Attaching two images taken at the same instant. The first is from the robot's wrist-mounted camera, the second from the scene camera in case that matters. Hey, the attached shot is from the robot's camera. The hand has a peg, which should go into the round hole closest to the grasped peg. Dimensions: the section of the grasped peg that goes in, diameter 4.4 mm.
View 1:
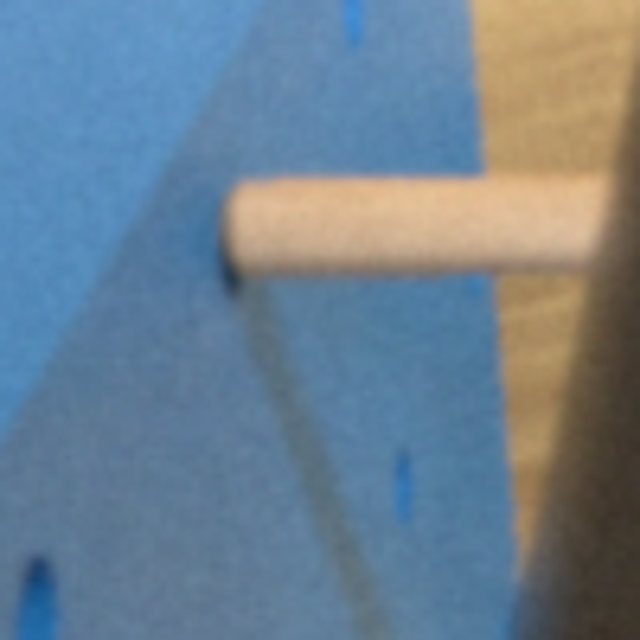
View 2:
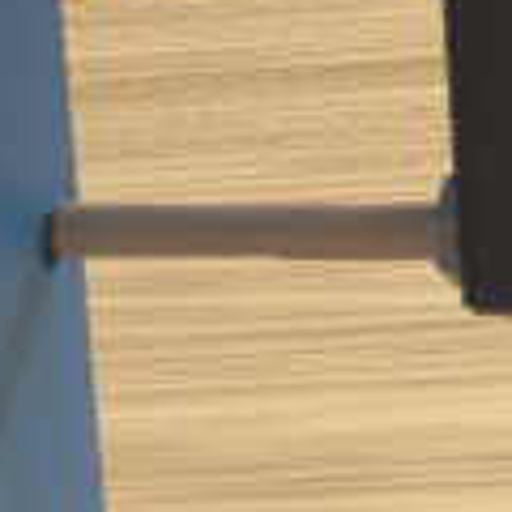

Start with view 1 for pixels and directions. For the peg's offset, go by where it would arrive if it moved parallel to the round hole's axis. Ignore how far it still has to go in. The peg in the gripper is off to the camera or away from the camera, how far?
To the camera, 1.0 mm.
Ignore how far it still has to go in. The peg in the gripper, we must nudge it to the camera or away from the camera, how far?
Away from the camera, 1.0 mm.
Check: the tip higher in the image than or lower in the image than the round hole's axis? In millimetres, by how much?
0.7 mm higher
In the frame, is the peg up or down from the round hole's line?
It's up from the line in the frame.
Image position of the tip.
[229, 230]
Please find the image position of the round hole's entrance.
[231, 246]
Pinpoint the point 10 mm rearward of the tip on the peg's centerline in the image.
[455, 227]
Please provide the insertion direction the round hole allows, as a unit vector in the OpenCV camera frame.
[-1.00, 0.02, -0.02]
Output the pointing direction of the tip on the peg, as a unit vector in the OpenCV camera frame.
[-1.00, 0.02, -0.02]
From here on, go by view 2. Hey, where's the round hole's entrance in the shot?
[50, 241]
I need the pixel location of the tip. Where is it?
[55, 230]
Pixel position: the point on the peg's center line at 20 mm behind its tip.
[300, 230]
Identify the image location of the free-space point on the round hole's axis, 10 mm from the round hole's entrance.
[171, 241]
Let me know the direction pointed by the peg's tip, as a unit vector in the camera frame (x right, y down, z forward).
[-0.96, -0.02, 0.28]
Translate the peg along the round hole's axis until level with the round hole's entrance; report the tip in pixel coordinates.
[53, 230]
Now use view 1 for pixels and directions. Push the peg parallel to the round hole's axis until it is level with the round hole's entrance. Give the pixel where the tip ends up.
[226, 230]
